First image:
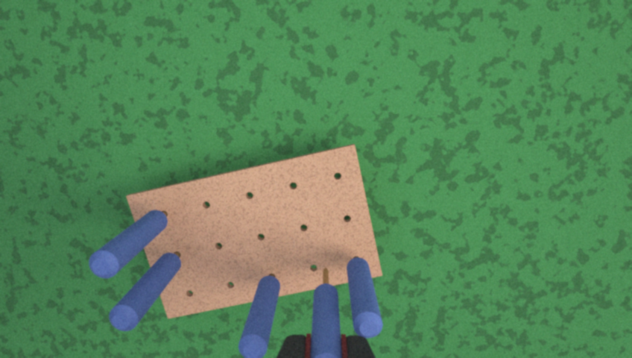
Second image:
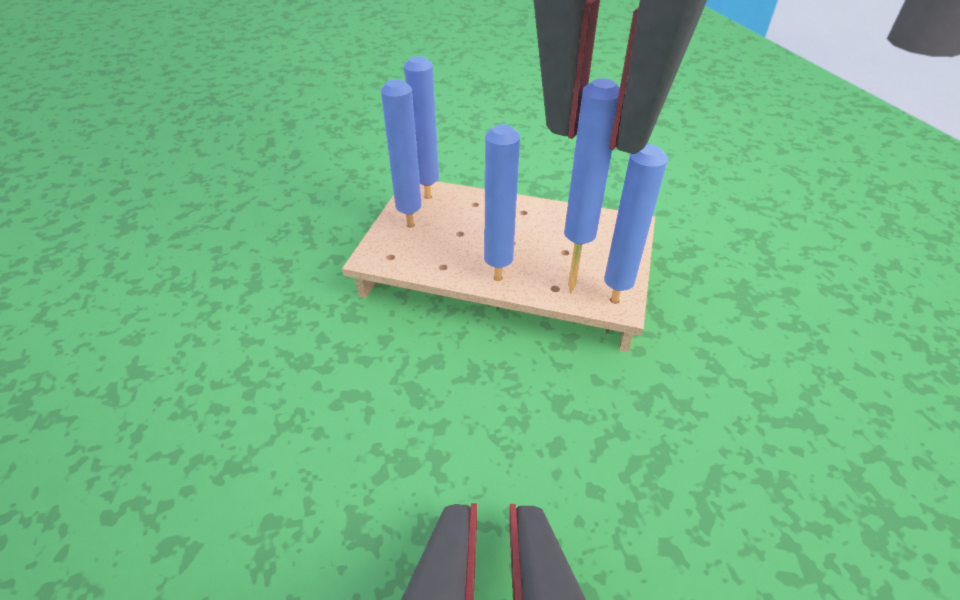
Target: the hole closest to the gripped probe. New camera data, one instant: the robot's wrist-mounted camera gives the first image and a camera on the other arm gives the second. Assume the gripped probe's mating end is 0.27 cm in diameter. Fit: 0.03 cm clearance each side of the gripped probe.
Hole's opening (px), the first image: (313, 268)
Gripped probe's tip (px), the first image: (325, 267)
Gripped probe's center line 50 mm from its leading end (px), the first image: (325, 330)
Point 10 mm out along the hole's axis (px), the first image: (313, 278)
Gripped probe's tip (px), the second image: (570, 293)
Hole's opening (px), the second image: (555, 289)
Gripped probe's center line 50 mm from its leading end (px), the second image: (591, 160)
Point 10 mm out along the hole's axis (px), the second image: (558, 266)
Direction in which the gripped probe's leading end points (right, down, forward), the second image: [0.00, 0.72, 0.70]
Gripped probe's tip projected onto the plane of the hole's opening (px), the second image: (570, 293)
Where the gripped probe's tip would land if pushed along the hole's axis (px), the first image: (325, 267)

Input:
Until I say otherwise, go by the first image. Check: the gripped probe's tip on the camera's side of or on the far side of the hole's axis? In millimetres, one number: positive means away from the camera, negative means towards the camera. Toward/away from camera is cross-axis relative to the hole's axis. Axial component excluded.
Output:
-0.5

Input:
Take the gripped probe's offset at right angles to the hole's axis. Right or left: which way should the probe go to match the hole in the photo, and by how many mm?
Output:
Left, 5.5 mm

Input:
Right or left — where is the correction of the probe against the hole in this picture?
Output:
Left

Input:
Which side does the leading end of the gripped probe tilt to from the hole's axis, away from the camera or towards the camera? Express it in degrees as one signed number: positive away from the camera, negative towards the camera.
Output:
0
